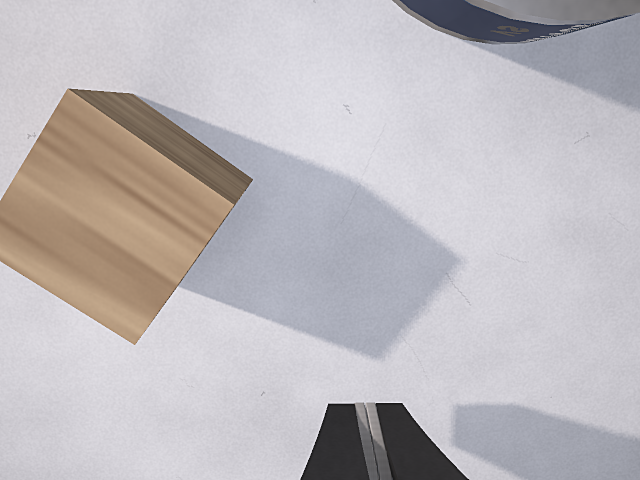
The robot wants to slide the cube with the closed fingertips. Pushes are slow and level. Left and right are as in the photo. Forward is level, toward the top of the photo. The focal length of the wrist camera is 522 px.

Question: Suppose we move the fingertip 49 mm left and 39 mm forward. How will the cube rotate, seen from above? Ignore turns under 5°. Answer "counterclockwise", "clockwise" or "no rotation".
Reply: clockwise
